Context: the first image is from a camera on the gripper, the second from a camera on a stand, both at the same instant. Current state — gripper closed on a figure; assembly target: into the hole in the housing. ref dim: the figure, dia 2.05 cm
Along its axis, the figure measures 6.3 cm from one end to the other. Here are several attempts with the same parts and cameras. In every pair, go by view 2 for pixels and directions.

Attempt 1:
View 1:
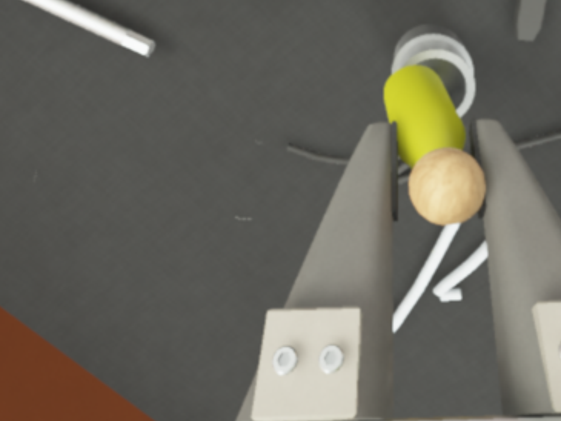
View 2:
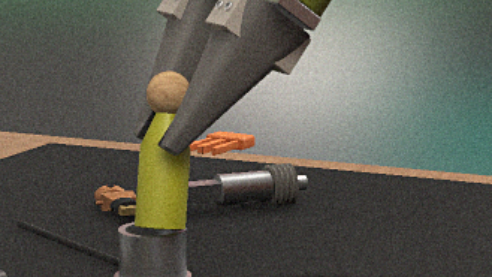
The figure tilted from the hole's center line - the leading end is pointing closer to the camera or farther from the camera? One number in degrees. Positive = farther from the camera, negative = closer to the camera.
-11

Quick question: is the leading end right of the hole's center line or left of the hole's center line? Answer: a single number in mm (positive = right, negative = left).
3.2

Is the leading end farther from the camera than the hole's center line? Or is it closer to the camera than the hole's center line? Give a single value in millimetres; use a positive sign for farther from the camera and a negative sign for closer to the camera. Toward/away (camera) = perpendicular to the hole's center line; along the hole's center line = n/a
-7.0
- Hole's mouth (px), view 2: (151, 229)
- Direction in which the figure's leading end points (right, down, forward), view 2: [-0.07, 1.00, -0.04]

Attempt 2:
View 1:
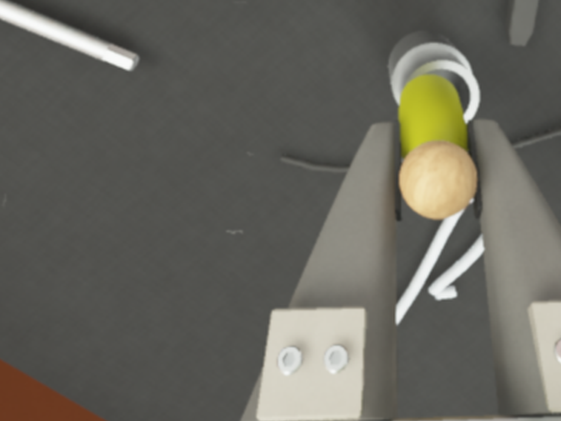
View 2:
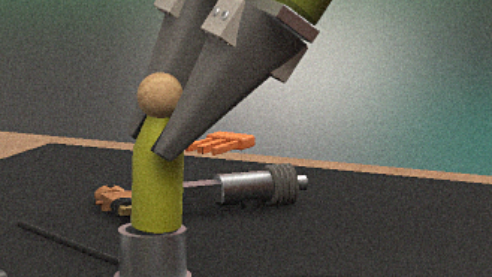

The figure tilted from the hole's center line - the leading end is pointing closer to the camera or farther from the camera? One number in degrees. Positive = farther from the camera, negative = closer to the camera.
5

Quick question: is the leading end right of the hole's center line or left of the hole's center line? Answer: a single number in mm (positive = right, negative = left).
1.8

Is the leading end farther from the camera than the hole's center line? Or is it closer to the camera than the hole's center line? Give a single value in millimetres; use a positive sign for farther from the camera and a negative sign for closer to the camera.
-4.1
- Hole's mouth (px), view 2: (151, 229)
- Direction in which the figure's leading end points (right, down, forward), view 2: [-0.03, 0.97, 0.24]

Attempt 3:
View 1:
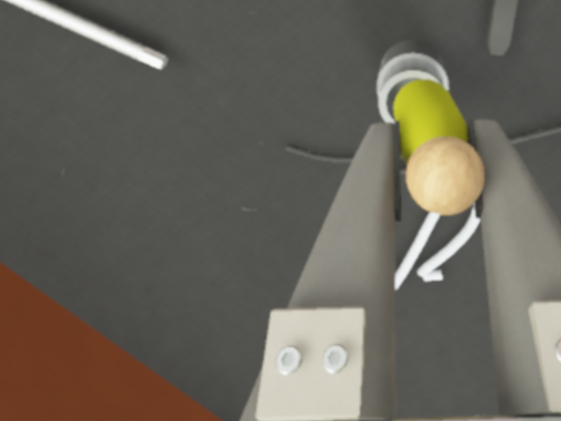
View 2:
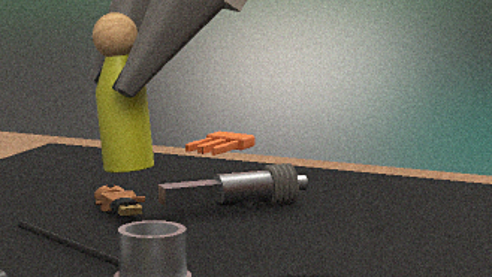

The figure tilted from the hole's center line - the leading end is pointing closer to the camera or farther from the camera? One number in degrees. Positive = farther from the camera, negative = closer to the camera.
-2

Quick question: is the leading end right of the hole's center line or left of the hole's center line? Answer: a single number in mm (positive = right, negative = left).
-8.9

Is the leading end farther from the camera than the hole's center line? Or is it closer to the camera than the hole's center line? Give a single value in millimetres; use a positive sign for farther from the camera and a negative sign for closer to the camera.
0.2
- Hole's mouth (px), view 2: (151, 229)
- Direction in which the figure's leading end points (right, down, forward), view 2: [0.10, 0.99, 0.11]

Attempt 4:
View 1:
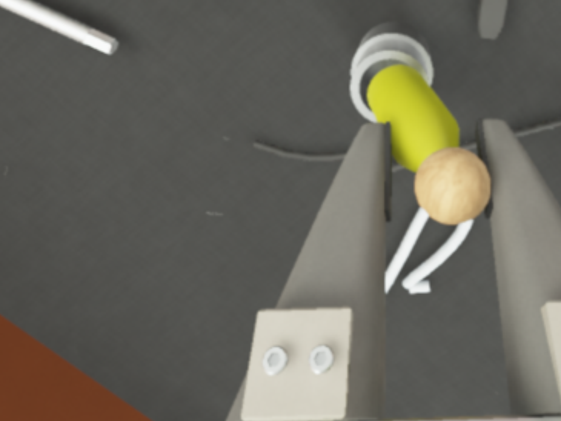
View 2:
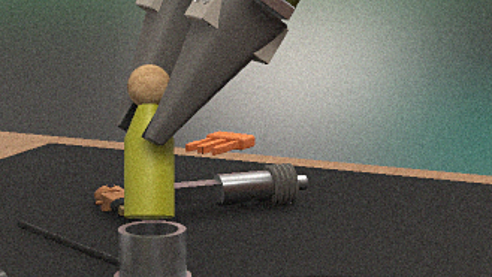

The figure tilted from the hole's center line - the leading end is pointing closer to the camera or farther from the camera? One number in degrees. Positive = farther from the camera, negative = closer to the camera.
-18

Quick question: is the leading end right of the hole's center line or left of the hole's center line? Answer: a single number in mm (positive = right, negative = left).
-1.2

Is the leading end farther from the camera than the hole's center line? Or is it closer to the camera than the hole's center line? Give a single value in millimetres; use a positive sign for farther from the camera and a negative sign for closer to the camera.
2.1
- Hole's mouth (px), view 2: (151, 229)
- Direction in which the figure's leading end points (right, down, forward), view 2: [0.00, 0.99, -0.16]

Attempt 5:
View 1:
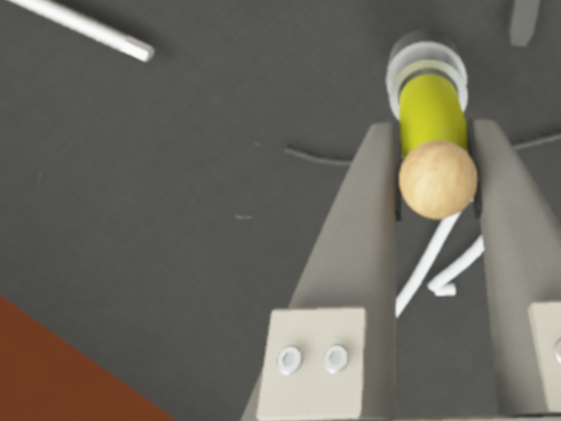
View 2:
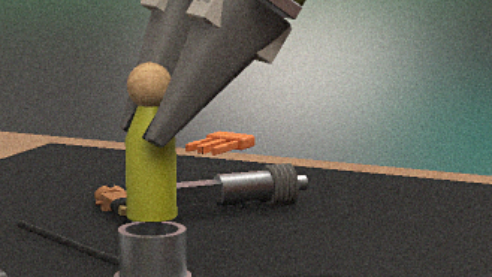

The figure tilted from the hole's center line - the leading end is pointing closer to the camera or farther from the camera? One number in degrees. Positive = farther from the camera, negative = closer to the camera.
0

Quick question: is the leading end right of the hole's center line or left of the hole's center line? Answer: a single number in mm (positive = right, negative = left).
0.0

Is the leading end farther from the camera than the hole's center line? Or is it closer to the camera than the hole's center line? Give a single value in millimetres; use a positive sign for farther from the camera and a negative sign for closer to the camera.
0.0
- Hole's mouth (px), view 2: (151, 229)
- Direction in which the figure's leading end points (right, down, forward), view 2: [0.02, 0.99, 0.15]
